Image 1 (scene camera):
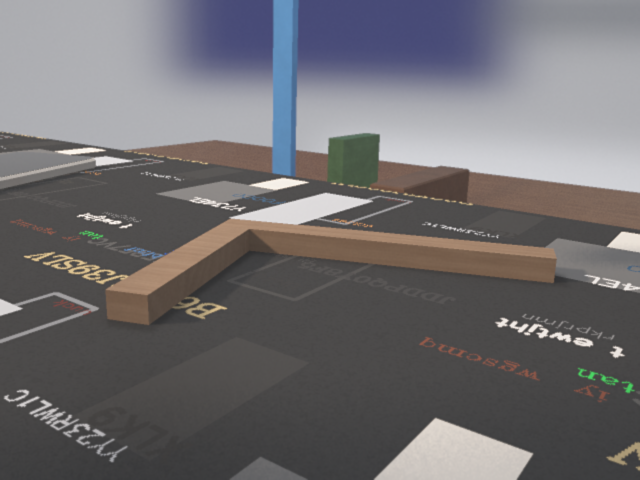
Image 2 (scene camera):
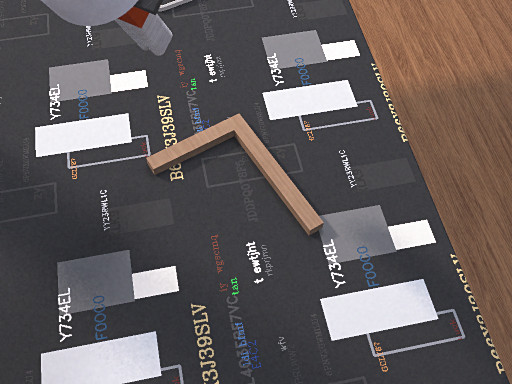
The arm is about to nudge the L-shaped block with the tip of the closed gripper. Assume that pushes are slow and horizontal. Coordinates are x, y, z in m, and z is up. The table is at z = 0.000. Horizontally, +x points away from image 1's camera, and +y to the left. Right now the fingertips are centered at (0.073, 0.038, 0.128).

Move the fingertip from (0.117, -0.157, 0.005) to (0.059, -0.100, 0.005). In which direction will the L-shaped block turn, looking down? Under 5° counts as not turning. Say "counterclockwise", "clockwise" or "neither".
clockwise
